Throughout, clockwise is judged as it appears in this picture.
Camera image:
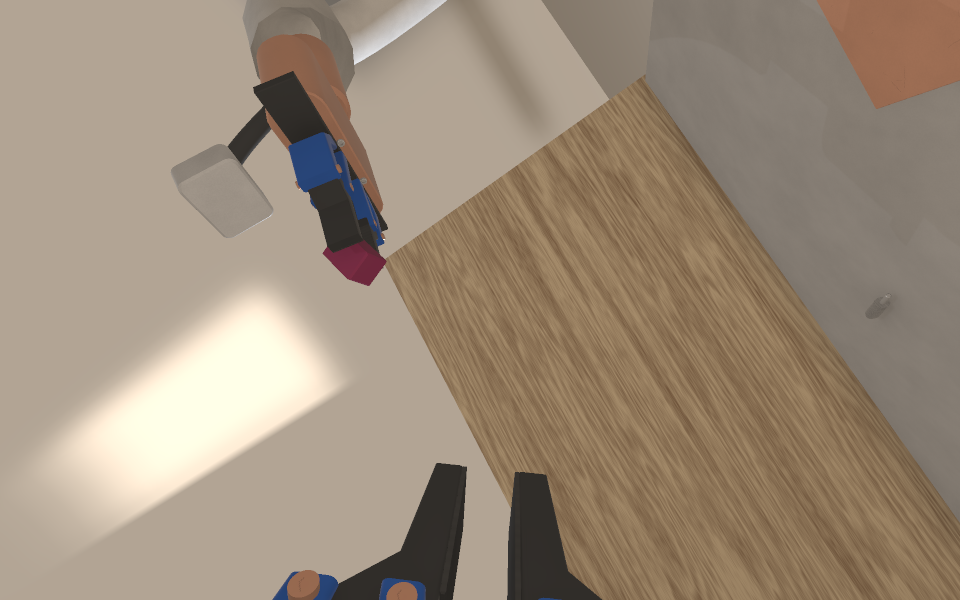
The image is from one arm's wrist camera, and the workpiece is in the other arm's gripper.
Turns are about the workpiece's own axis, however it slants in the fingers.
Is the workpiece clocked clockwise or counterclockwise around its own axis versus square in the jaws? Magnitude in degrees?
19.9° counterclockwise

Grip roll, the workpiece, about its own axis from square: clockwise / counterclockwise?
counterclockwise

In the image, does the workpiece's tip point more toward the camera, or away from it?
toward
